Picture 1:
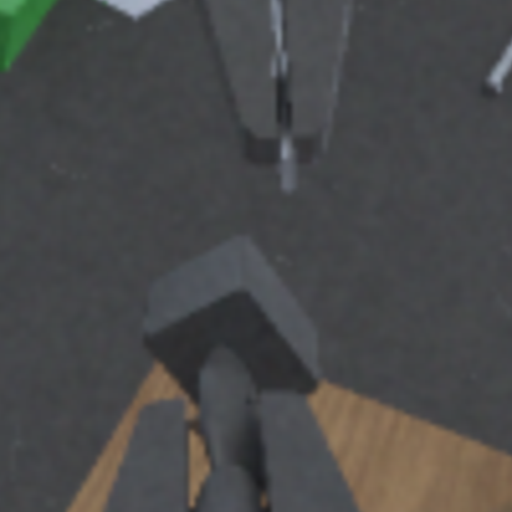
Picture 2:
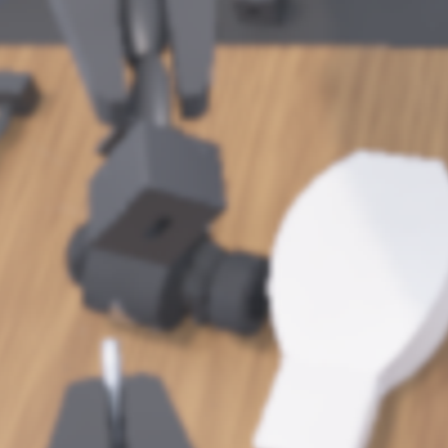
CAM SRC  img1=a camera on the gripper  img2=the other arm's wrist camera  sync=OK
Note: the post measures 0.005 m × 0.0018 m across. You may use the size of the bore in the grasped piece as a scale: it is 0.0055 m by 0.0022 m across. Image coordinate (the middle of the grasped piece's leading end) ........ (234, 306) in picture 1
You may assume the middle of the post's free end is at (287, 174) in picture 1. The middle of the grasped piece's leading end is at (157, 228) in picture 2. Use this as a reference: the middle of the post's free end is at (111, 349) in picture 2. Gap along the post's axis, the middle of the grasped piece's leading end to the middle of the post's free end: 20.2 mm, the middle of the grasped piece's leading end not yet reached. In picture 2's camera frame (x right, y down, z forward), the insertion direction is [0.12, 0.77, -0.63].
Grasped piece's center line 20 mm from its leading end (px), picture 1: (232, 423)
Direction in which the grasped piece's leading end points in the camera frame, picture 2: [0.10, 0.77, -0.63]
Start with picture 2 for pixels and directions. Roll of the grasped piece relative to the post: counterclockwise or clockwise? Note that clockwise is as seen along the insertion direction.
Counterclockwise
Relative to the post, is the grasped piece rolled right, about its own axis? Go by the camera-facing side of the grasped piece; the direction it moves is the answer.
Yes
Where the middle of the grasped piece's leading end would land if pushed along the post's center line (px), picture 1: (231, 211)
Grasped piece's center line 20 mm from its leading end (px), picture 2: (149, 111)
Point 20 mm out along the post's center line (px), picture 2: (102, 211)
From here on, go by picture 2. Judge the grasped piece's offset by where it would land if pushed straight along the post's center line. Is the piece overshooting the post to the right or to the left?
right
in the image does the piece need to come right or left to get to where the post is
left
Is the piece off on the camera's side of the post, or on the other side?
the other side
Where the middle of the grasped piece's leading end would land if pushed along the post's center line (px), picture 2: (171, 365)
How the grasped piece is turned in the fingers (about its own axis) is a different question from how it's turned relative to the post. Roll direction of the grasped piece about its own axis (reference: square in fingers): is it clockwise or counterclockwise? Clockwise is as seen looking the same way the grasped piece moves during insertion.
Counterclockwise
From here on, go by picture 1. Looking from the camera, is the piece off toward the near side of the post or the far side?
Far side
